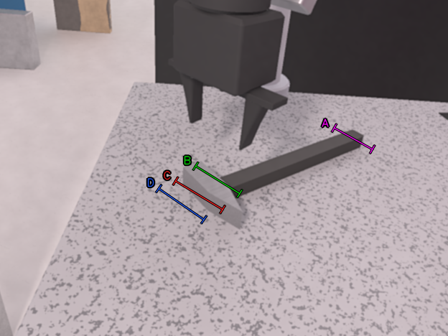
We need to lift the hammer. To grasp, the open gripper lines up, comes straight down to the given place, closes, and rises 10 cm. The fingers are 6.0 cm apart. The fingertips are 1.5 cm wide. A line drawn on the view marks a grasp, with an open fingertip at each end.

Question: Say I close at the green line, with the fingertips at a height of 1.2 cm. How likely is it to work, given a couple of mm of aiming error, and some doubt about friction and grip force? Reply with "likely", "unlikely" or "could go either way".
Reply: likely
